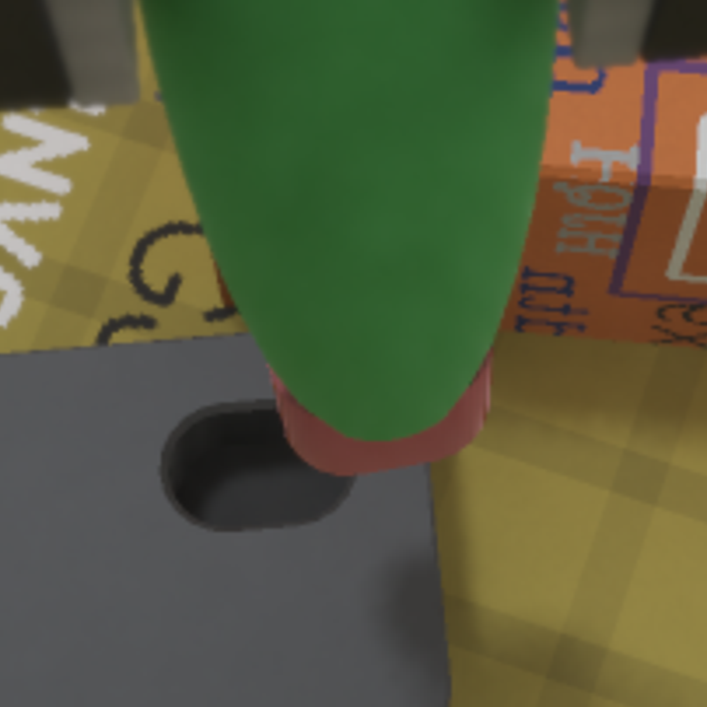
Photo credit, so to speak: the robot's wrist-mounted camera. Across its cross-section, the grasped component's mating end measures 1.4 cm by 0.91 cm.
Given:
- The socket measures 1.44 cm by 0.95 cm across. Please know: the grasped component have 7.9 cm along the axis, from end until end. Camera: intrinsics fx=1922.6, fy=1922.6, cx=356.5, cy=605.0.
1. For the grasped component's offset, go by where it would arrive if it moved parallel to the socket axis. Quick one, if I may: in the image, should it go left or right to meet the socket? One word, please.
left

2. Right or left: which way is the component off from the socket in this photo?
It's off to the right.

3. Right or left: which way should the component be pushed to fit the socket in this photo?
It should be pushed to the left.

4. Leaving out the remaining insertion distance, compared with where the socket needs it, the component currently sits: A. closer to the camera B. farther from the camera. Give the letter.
A

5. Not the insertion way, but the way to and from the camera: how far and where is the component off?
5 mm too close to the camera

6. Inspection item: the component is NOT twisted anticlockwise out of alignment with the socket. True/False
False

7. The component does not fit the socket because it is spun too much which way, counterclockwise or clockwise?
counterclockwise

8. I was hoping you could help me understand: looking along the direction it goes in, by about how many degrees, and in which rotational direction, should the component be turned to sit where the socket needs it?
5° clockwise
